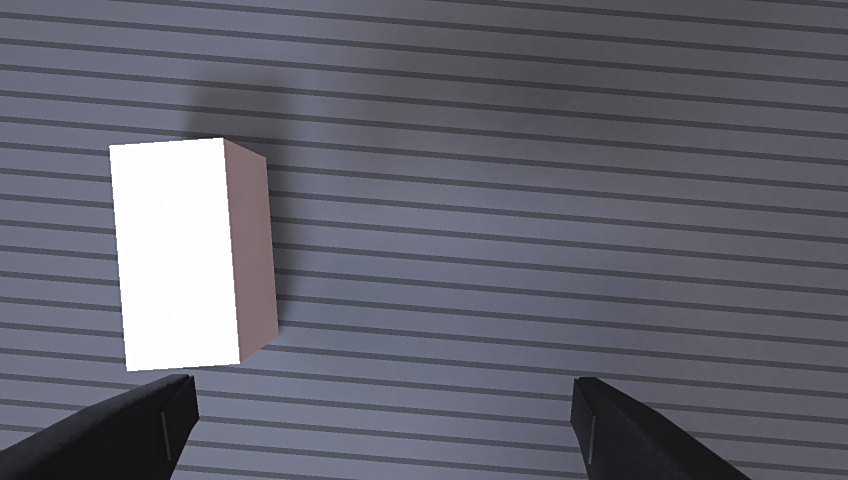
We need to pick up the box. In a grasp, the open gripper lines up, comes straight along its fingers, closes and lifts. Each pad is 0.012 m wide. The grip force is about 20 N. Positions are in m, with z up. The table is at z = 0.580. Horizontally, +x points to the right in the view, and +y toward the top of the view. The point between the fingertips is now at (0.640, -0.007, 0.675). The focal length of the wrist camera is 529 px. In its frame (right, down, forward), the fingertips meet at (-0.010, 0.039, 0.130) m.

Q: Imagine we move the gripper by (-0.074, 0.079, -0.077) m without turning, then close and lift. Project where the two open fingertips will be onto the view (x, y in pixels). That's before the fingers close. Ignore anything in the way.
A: (91, 133) and (328, 134)

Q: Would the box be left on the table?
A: No.
